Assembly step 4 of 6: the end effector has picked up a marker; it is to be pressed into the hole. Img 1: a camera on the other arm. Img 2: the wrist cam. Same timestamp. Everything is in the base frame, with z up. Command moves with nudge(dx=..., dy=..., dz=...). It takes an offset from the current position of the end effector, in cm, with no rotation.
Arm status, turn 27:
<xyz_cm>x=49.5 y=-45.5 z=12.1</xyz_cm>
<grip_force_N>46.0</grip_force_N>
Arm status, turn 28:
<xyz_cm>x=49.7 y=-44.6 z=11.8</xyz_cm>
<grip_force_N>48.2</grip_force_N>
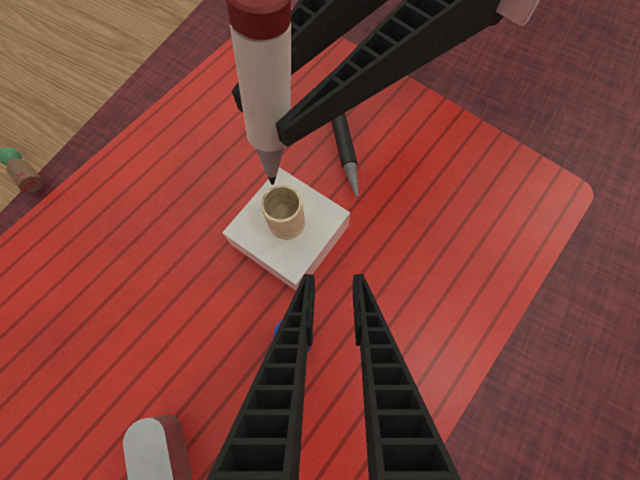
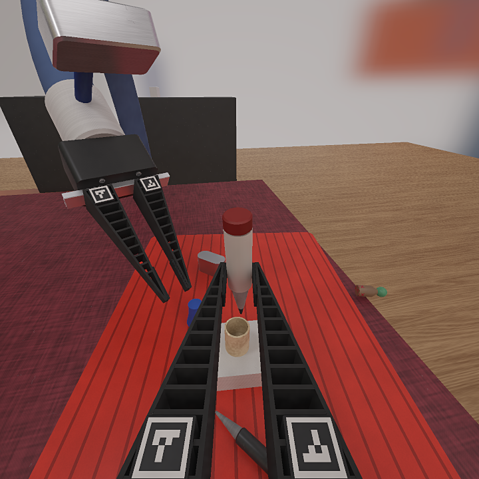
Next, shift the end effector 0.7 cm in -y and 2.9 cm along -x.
nudge(dx=-2.9, dy=-0.7, dz=0.0)
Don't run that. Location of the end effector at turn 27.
x=49.5 y=-45.5 z=12.1
